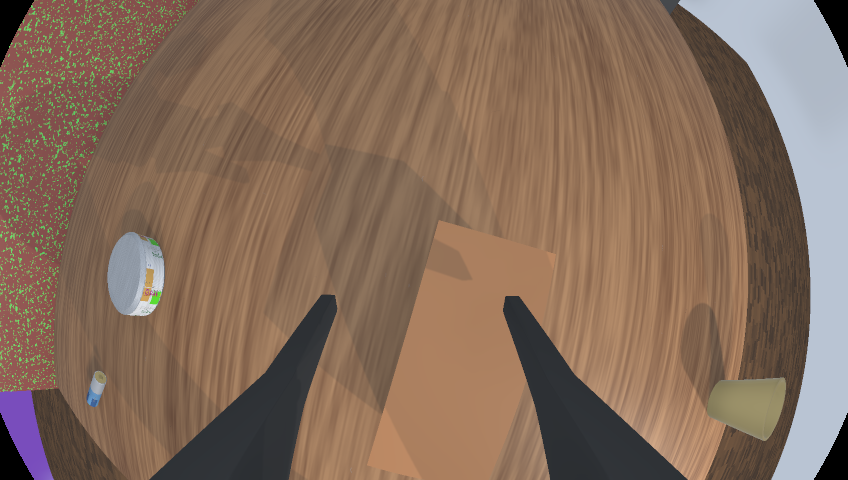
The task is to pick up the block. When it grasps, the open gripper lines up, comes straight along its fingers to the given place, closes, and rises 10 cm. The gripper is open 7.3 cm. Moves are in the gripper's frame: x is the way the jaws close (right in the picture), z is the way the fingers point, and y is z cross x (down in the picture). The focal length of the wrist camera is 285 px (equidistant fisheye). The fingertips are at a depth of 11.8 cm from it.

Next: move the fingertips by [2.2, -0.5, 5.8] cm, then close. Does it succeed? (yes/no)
no

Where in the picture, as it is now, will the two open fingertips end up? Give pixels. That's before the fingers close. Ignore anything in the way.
[395, 242] and [514, 242]

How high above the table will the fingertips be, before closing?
4.4 cm

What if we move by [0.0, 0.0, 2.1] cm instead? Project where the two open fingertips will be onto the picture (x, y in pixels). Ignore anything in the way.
[347, 278] and [493, 279]

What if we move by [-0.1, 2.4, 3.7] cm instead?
[356, 299] and [481, 300]

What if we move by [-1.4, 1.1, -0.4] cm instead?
[309, 324] and [472, 329]
